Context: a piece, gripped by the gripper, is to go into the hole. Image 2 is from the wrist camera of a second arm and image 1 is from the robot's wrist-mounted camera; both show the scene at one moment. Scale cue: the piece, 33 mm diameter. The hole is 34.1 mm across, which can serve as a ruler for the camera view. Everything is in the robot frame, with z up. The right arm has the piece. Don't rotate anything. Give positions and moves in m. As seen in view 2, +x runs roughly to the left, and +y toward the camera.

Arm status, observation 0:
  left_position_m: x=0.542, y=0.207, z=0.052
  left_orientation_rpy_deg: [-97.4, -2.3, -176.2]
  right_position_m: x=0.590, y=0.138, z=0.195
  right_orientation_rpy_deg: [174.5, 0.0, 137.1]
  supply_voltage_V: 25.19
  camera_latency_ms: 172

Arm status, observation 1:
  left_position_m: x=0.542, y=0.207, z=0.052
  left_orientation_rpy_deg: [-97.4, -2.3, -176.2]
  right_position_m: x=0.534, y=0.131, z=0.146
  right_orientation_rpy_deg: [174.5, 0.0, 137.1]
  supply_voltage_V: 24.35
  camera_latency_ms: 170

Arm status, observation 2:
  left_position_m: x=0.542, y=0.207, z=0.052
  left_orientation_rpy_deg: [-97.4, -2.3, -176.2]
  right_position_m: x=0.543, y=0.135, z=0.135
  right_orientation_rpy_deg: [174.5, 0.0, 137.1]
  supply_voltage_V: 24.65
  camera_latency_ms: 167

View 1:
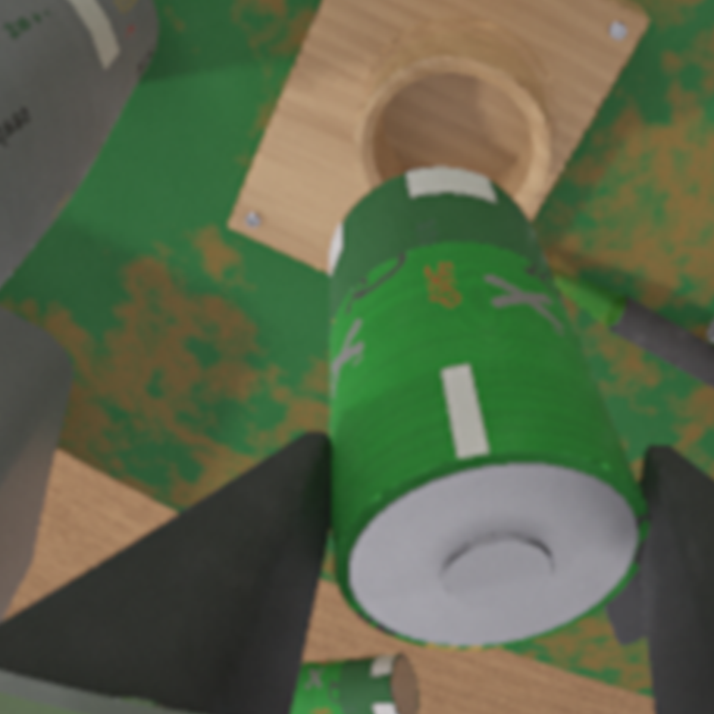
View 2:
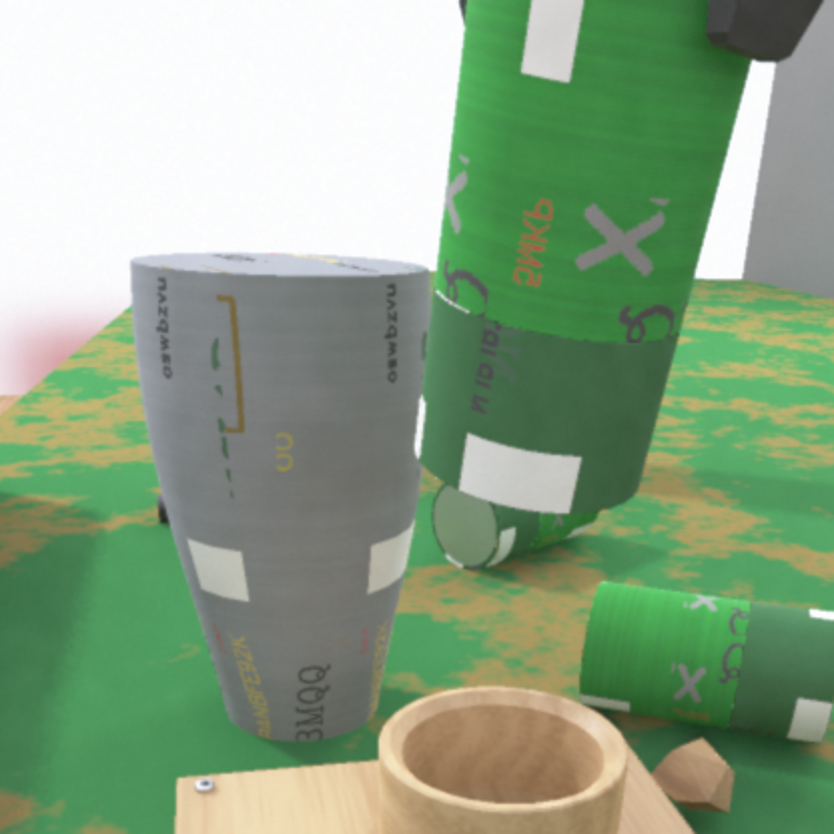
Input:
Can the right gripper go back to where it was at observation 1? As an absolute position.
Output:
x=0.534, y=0.131, z=0.146
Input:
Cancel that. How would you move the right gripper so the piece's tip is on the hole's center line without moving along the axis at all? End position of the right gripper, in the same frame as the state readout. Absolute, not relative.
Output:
x=0.544, y=0.136, z=0.135
